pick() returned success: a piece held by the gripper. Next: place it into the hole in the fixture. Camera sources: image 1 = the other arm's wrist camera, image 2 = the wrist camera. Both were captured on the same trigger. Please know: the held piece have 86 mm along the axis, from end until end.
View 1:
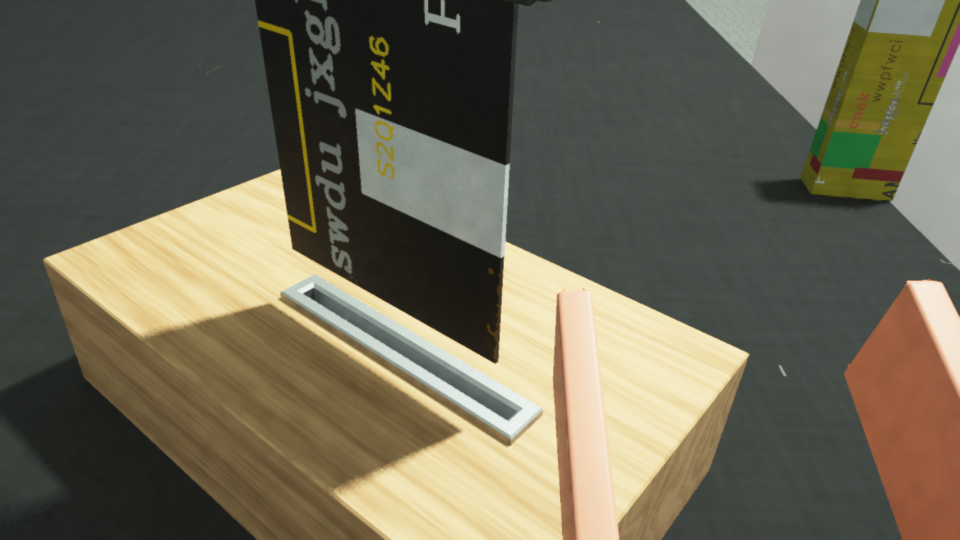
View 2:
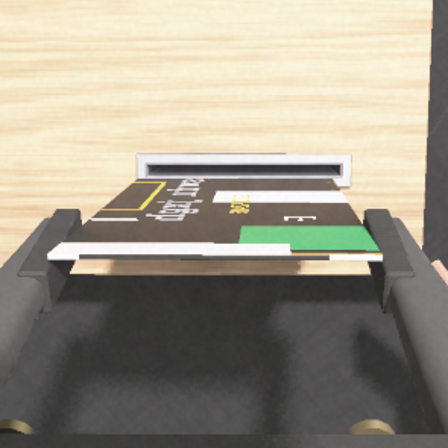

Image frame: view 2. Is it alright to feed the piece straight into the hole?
No. Move the piece 2.2 mm right and 1.6 mm up in the image. Then push it straight in.

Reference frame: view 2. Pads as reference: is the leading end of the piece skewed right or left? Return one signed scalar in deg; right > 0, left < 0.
0.8
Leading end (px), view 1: (385, 300)
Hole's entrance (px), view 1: (399, 344)
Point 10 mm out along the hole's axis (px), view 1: (399, 303)
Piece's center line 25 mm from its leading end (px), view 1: (377, 183)
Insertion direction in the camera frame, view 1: [-0.05, 0.83, 0.56]
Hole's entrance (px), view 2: (243, 170)
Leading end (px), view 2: (235, 180)
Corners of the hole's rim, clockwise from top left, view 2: (147, 165), (340, 165), (340, 175), (147, 175)
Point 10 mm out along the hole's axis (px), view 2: (243, 174)
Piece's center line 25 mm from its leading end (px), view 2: (231, 194)
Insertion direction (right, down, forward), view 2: [0.00, -0.17, 0.99]
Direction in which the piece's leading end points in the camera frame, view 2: [0.01, -0.20, 0.98]
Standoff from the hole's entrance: 10.4 mm
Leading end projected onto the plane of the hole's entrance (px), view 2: (236, 175)
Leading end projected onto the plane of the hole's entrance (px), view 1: (386, 343)
